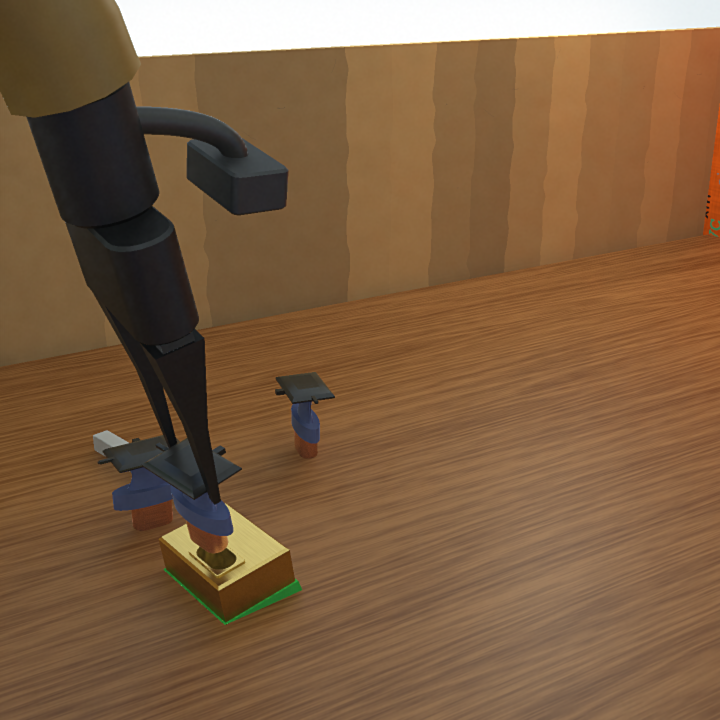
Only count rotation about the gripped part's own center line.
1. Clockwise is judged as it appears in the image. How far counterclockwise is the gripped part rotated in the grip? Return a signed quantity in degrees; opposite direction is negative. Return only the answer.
13

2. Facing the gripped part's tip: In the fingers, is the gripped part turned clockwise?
yes

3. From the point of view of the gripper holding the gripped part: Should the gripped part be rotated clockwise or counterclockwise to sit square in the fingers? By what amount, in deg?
13 degrees clockwise

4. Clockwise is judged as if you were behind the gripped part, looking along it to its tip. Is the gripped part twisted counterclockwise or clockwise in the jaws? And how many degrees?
13 degrees counterclockwise
